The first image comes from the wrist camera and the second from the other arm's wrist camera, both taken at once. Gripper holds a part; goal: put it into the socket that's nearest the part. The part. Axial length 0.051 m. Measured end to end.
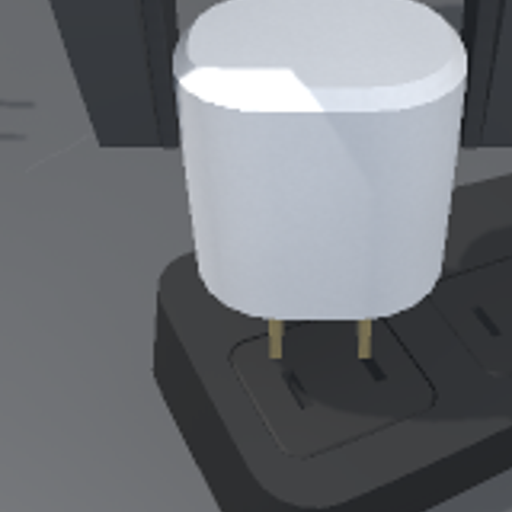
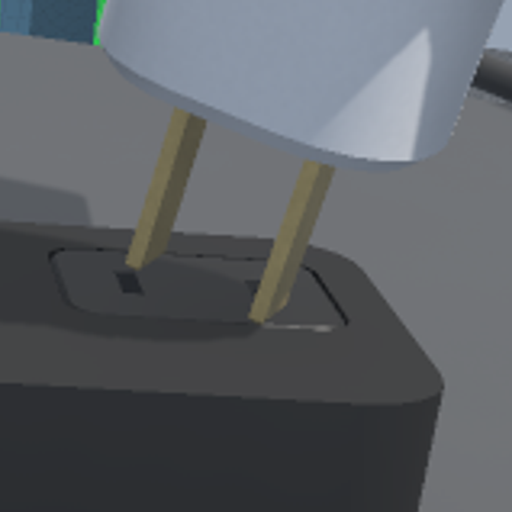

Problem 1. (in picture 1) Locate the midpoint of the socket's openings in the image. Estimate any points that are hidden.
(334, 376)
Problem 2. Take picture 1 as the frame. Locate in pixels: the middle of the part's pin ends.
(320, 343)
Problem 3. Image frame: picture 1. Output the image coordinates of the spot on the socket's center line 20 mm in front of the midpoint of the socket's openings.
(366, 285)
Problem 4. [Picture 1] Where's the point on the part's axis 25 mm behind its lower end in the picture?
(320, 215)
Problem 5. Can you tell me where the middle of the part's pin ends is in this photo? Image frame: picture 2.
(204, 287)
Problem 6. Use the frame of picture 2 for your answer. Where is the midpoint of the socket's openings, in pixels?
(194, 286)
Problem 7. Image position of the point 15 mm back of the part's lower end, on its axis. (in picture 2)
(257, 133)
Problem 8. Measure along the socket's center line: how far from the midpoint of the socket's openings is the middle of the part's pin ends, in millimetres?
1.5 mm
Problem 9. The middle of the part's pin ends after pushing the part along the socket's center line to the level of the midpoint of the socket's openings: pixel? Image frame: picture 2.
(202, 303)
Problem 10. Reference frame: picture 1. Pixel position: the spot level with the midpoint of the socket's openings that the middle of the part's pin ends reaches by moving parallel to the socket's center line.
(318, 350)
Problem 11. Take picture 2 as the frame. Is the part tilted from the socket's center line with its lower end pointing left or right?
left
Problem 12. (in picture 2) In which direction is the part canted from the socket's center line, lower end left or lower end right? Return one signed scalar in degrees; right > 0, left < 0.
-10
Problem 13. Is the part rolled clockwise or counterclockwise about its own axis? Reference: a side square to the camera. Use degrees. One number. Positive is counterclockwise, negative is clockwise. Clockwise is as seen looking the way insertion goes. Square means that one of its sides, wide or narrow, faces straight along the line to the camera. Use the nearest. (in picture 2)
-14
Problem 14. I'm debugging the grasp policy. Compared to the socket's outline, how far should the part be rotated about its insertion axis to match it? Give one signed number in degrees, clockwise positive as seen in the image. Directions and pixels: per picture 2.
-30°
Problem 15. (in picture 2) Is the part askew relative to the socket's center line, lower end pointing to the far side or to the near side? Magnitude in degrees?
5° to the far side
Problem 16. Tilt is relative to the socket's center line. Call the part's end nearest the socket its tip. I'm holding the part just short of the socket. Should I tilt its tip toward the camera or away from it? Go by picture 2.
Toward the camera.
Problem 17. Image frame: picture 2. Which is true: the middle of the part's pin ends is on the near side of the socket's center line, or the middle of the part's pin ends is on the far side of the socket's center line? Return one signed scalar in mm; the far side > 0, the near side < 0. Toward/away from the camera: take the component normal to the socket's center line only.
-5.0
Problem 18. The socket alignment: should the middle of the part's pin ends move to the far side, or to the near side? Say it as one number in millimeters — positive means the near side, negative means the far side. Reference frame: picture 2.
-5.0
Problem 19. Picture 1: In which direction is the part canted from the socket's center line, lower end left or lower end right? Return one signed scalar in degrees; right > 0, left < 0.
+11
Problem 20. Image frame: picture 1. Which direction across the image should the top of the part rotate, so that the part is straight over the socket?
Right
